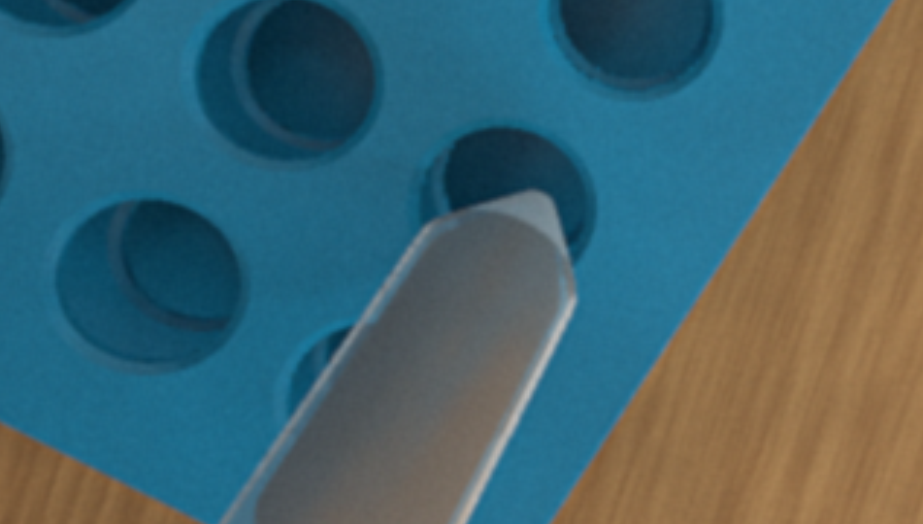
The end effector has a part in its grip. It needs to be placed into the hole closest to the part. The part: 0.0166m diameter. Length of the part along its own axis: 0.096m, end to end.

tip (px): (535, 207)
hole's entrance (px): (502, 207)
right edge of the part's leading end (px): (555, 209)
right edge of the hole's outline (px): (586, 204)
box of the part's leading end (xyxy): [516, 190, 554, 224]
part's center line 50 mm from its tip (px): (360, 503)
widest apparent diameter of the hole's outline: 170 px
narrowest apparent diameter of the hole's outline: 158 px
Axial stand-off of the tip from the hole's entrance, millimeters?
Can't tell exactly when looking along the axis: probably 0 to 8 mm. A side view would help.
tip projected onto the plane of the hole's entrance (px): (536, 206)
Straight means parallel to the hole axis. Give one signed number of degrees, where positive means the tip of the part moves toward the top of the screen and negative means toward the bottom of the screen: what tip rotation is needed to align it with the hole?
-22
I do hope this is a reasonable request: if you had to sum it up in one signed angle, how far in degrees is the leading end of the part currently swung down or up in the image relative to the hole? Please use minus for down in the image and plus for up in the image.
+22°
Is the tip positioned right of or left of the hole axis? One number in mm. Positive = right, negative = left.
3.4
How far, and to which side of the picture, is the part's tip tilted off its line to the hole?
14° to the right
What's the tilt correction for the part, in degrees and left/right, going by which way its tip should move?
14° left
